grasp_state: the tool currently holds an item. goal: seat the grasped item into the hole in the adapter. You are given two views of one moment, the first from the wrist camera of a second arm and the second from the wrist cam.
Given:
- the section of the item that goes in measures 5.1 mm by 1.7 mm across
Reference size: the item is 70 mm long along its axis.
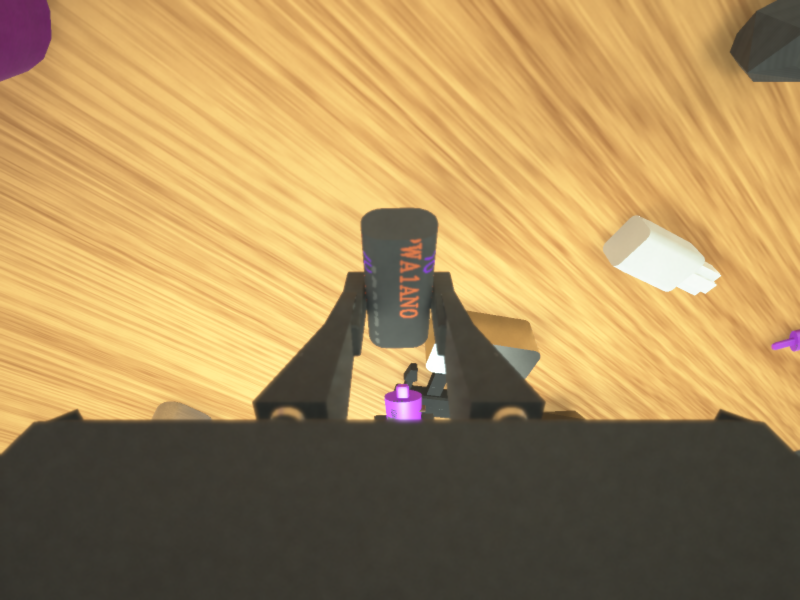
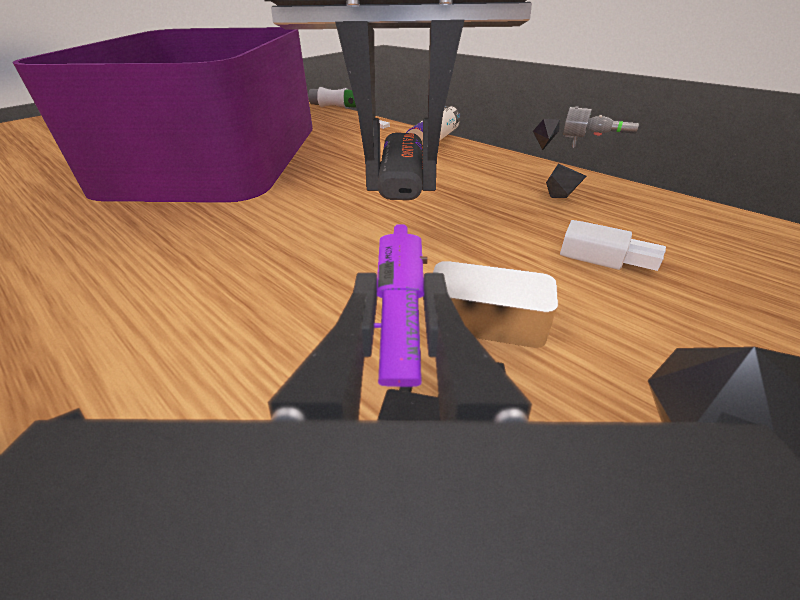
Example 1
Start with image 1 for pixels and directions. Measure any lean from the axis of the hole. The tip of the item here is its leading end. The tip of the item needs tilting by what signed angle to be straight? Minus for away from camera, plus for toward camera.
-2°
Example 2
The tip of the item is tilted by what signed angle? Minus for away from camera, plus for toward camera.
+2°
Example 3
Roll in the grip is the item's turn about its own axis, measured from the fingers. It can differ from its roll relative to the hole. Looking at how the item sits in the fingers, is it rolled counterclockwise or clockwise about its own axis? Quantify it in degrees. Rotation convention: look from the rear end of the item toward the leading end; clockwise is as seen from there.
0°
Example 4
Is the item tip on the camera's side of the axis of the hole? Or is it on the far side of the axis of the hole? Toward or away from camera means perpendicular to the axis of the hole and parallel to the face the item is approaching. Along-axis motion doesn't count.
camera's side
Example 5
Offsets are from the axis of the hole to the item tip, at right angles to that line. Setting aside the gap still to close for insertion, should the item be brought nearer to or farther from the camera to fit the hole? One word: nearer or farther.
farther
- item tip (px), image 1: (402, 385)
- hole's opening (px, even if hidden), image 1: (405, 333)
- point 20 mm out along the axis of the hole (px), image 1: (404, 366)
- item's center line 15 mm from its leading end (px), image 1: (403, 403)
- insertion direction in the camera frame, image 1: [0.01, -0.69, -0.72]
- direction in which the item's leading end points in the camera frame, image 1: [-0.03, -0.66, -0.75]
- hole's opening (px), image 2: (405, 190)
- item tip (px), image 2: (400, 226)
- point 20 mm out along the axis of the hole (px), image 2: (403, 214)
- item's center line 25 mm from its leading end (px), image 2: (400, 269)
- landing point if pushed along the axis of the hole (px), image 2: (403, 187)
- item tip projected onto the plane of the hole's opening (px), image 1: (403, 336)
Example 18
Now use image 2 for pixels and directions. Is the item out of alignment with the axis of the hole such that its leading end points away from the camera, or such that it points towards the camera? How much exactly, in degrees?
2° towards
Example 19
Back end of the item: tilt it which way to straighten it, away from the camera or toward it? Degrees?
Toward the camera, 2°
